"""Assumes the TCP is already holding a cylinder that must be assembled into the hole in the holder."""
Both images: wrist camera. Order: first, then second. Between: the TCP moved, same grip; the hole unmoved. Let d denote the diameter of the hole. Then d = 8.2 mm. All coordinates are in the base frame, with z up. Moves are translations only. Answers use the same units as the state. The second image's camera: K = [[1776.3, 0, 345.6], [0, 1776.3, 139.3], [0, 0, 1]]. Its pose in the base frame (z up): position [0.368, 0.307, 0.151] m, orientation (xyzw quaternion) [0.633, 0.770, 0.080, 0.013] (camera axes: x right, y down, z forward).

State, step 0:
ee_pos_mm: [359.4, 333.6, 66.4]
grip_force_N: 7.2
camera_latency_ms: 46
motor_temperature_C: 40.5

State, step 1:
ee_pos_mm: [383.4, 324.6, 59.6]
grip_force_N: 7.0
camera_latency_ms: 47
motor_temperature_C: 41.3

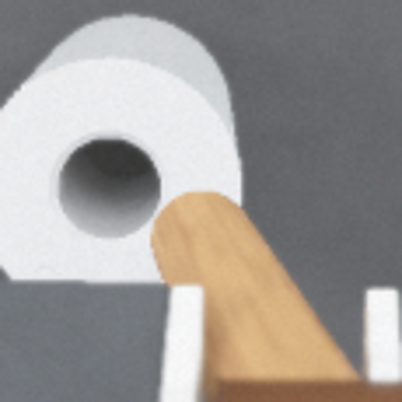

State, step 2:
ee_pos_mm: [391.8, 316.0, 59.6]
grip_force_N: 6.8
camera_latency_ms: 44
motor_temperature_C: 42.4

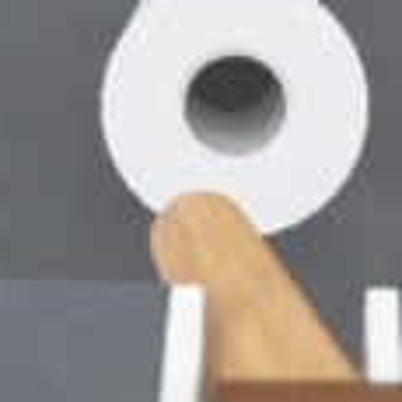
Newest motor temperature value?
42.4 C

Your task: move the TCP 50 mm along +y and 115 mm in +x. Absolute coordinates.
[506.8, 366.0, 59.6]

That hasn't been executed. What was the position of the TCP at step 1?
[383.4, 324.6, 59.6]
